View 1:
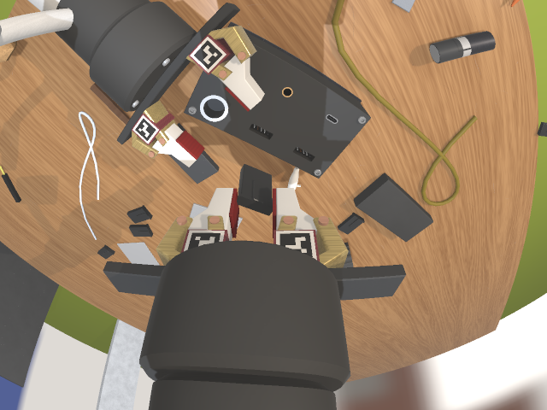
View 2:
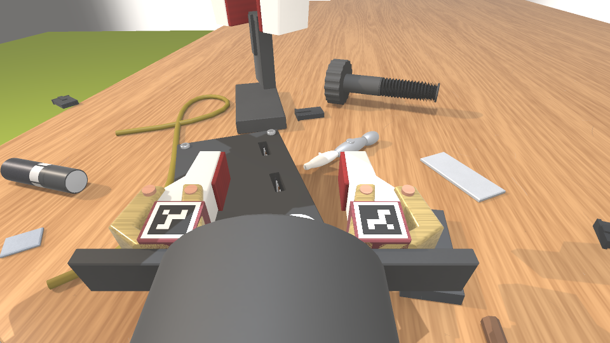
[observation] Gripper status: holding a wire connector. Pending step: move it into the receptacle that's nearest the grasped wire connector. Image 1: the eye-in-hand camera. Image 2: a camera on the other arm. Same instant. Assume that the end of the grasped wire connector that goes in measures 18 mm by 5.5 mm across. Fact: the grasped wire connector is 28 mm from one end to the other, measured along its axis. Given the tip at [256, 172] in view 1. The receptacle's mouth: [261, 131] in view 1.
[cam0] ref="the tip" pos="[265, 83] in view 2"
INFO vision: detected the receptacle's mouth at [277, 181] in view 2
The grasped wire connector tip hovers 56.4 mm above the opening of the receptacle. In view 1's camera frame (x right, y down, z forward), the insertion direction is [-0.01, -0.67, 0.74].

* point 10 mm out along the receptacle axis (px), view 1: [260, 137]
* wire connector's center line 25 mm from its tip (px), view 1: [255, 201]
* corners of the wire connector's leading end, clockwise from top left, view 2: [255, 78], [267, 77], [276, 88], [263, 89]
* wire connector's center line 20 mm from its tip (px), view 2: [261, 35]
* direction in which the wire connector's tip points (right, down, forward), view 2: [0.03, 0.85, 0.53]
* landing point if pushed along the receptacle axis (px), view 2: [275, 184]
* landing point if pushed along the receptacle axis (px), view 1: [259, 129]

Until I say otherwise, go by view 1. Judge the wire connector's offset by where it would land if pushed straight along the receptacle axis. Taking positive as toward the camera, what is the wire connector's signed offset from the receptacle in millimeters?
+2 mm

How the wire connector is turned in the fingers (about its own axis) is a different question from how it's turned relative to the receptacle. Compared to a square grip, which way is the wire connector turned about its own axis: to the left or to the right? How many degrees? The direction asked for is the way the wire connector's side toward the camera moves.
right, 29°
